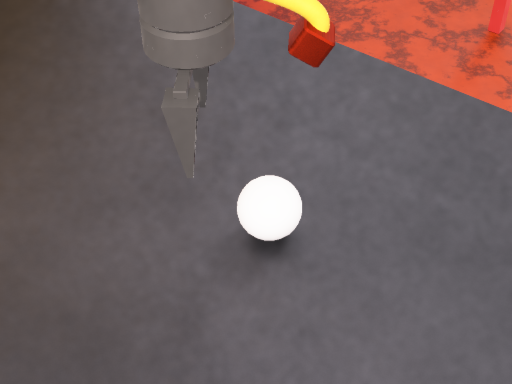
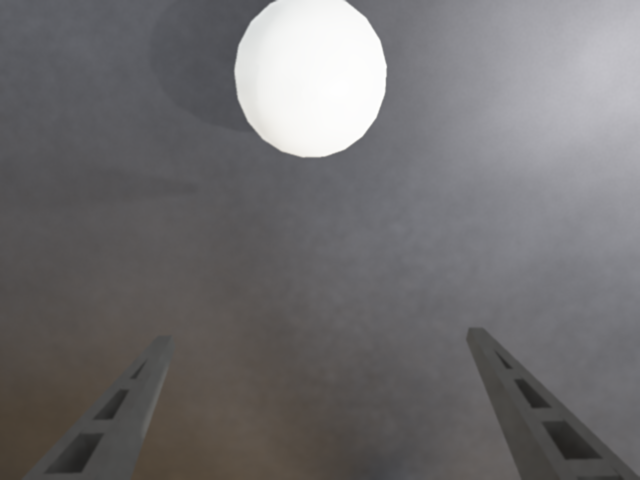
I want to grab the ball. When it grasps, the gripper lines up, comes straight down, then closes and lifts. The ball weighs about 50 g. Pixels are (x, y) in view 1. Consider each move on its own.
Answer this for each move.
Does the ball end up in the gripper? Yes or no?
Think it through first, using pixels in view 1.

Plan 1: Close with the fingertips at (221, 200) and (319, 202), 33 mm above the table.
Way in: clear.
The fingers overlap it by 21 mm from their tips.
Width at the pads: 51 mm
Once gripped, the pads press on it about 10° from head-on.
Weight: about 50 g
Center of mass: (269, 207), 2 mm horizontally from the middle of where it's gripped
The pads can hold that.
Answer: Yes

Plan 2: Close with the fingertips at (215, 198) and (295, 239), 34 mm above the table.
Way in: clear.
The fingers overlap it by 10 mm from their tips.
They meet a corner or a slope.
That's too steep for friction to hold.
Answer: No

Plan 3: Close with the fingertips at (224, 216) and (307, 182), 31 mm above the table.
Way in: clear.
The fingers overlap it by 23 mm from their tips.
Width at the pads: 51 mm
Once gripped, the pads press on it about 20° from head-on.
Weight: about 50 g
Center of mass: (269, 207), 7 mm horizontally from the middle of where it's gripped
The pads can hold that.
Answer: Yes

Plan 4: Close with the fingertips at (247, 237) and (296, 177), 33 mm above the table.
Way in: clear.
The fingers overlap it by 21 mm from their tips.
Width at the pads: 51 mm
Once gripped, the pads press on it about 15° from head-on.
Weight: about 50 g
Center of mass: (269, 207), 5 mm horizontally from the middle of where it's gripped
The pads can hold that.
Answer: Yes

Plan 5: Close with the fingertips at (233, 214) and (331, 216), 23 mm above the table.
Way in: clear.
The fingers overlap it by 31 mm from their tips.
Width at the pads: 53 mm
Once gripped, the pads press on it head-on.
Weight: about 50 g
Center of mass: (269, 207), 5 mm horizontally from the middle of where it's gripped
The pads can hold that.
Answer: Yes

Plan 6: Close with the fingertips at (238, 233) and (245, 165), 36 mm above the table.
Way in: clear.
The fingers overlap it by 8 mm from their tips.
They meet a corner or a slope.
That's too steep for friction to hold.
Answer: No
